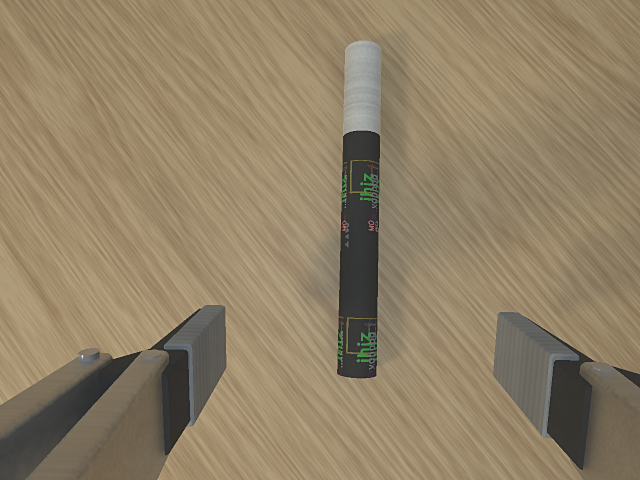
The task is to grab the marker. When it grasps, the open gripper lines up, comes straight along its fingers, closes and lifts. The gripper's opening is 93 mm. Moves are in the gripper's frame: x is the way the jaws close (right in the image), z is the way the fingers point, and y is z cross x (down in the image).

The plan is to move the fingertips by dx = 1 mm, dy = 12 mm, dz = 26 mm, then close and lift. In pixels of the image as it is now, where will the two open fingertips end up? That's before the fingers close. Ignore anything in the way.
(245, 342) and (471, 348)

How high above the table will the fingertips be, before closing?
7 mm

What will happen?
It's held firmly, and lifts cleanly.
